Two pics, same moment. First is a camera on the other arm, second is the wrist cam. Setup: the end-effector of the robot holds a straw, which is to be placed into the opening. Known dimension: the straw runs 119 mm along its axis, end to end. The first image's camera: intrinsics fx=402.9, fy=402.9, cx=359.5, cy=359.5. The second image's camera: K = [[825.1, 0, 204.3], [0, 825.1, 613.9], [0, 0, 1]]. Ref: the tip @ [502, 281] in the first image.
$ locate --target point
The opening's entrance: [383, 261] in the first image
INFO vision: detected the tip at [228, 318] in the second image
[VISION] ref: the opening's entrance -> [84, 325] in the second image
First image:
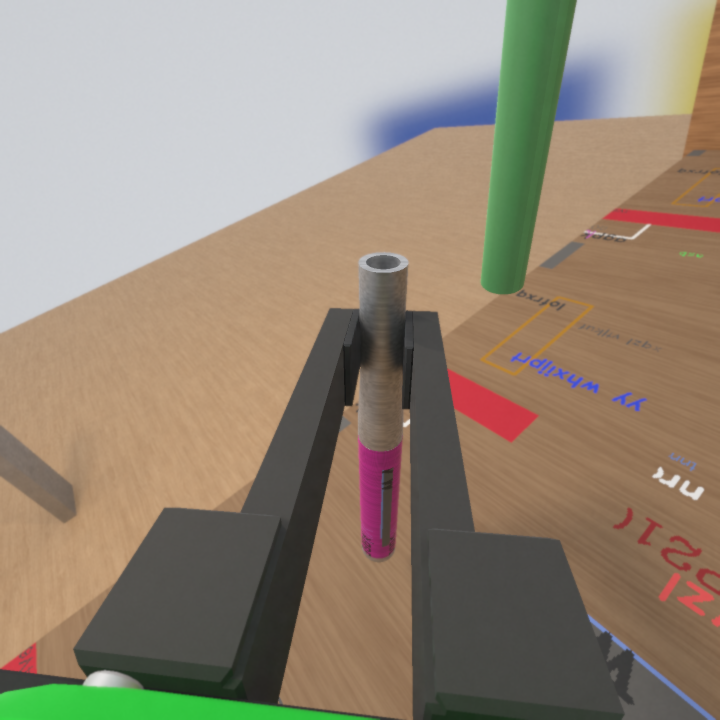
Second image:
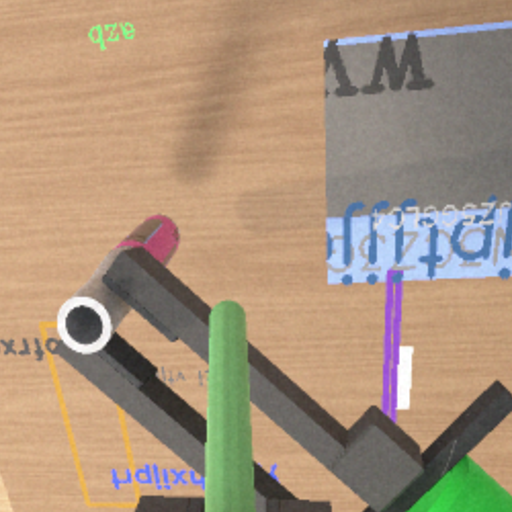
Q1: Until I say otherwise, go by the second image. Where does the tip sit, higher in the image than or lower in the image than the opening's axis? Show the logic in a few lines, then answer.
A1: Tip at [228, 318], opening at [84, 325]
Gap along the axis ≈ 8.1 mm
Pushed straight in, it lands at [229, 311]
Its miss has a component of 17.0 px toward the top of the picture
Scale that way ≈ 3.91 px/mm
Offset = 17.0 / 3.91 = 4.3 mm
So: higher
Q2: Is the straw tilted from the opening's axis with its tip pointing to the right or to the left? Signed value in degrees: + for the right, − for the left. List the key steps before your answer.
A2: Tip at [228, 318]
50 mm back along its center line: [228, 416]
If it were straight, that would be at [214, 374]
The difference has a component of 15.0 px to the right
At about 4.84 px/mm, that's 15.0 / 4.84 = 3.1 mm
Its rear end leans asin(3.1 / 50) = 4° that way, so its tip points to the left
So: -4
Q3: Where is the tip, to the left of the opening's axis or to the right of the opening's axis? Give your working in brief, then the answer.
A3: Tip at [228, 318], opening at [84, 325]
Gap along the axis ≈ 8.1 mm
Pushed straight in, it lands at [229, 311]
Its miss has a component of 146.2 px to the right
Scale that way ≈ 3.74 px/mm
Offset = 146.2 / 3.74 = 39.1 mm
So: right
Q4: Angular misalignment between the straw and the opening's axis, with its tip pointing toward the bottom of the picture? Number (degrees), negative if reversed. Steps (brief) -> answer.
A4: Tip at [228, 318]
50 mm back along its center line: [228, 416]
If it were straight, that would be at [214, 374]
The difference has a component of 42.5 px toward the bottom of the picture
At about 4.79 px/mm, that's 42.5 / 4.79 = 8.9 mm
Its rear end leans asin(8.9 / 50) = 10° that way, so its tip points toward the top of the picture
So: -10
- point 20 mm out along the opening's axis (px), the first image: [384, 190]
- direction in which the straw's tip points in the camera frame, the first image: [0.13, 0.69, 0.71]
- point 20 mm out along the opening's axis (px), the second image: [67, 344]
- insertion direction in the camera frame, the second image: [0.08, -0.53, 0.84]
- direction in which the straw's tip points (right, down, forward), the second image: [0.02, -0.68, 0.74]
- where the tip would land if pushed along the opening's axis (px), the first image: [495, 313]
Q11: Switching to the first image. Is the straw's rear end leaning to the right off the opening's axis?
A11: no
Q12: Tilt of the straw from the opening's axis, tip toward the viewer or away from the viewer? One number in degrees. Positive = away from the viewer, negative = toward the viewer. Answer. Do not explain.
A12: 10
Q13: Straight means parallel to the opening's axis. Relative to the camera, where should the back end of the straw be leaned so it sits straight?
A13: Away from the camera
